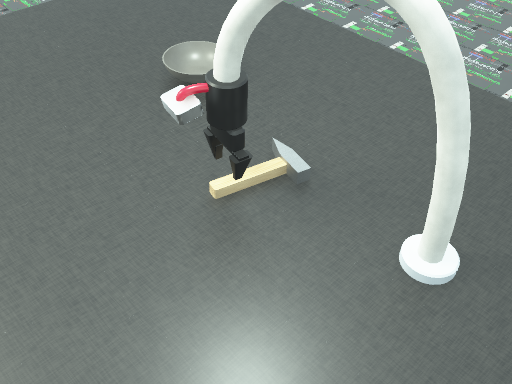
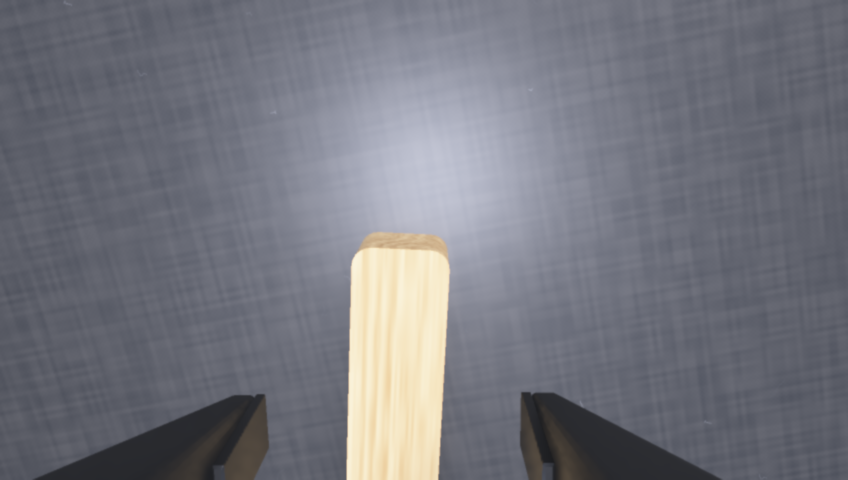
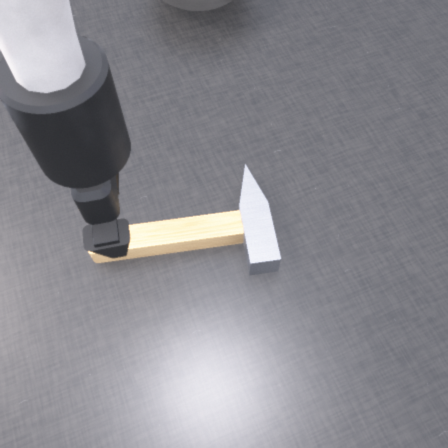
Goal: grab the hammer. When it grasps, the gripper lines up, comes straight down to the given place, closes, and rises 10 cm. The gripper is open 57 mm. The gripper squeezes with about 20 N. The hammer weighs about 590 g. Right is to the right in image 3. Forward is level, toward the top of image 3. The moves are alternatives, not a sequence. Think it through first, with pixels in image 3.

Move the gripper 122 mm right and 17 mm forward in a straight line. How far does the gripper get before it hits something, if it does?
Path of the gripper's tip: [115, 222] to [250, 205]
Height above the table: 50 mm to 50 mm
Nothing is in the way.
Answer: All the way

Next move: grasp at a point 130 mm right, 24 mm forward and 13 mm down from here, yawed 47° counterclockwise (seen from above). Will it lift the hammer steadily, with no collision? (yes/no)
Open fingertips: [231, 193] and [284, 219]
Their height above the table: 38 mm
Way in: clear.
Between the pads: nothing. They close 9 mm short of it.
Answer: no
